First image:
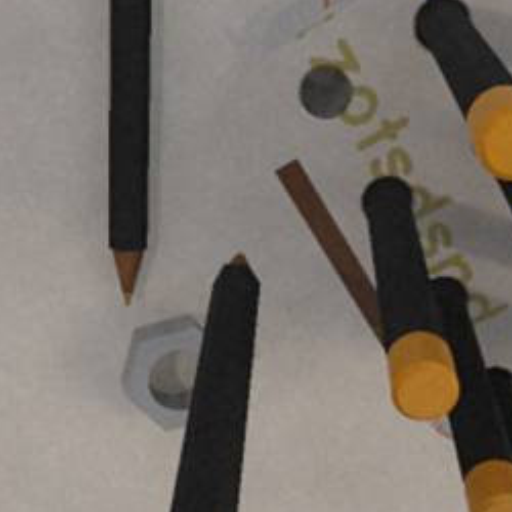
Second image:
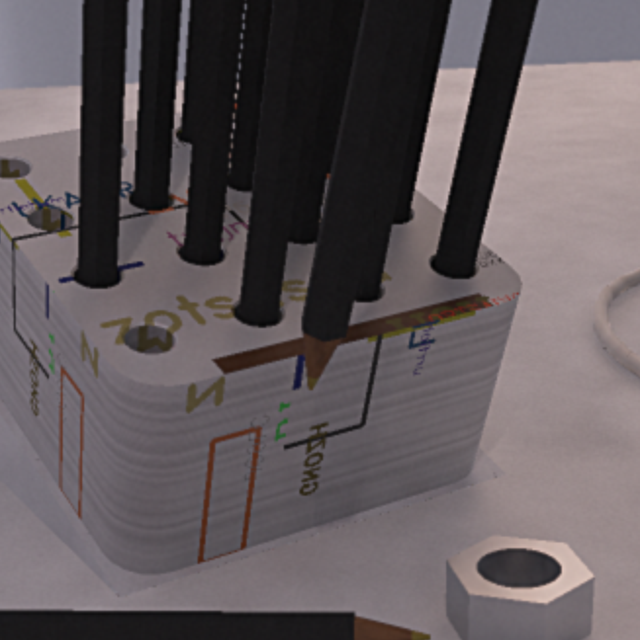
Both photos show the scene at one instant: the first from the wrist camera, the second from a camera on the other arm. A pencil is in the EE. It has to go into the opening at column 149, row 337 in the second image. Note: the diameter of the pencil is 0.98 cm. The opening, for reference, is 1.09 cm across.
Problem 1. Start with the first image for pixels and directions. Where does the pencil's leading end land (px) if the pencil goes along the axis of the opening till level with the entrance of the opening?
[242, 247]

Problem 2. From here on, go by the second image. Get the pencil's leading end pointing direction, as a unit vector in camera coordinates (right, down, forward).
[-0.12, 0.75, 0.65]

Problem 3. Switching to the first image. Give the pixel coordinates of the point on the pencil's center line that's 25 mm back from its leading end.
[233, 305]

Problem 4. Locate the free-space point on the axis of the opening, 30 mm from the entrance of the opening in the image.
[328, 133]

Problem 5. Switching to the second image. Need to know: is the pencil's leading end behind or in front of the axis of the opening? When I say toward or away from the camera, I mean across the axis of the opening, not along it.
In front

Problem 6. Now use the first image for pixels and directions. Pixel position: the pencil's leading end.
[241, 253]

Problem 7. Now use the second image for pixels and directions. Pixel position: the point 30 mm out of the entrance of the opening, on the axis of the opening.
[157, 212]

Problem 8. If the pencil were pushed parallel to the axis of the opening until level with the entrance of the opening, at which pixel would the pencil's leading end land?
[308, 403]

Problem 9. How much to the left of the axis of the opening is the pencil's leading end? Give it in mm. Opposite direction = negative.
-33.8

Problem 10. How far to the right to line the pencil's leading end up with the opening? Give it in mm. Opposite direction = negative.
-33.8

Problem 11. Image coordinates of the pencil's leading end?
[310, 388]

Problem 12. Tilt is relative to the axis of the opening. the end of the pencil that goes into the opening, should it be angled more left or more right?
right

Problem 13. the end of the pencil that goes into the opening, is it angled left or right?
left

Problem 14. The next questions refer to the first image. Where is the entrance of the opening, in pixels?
[326, 93]
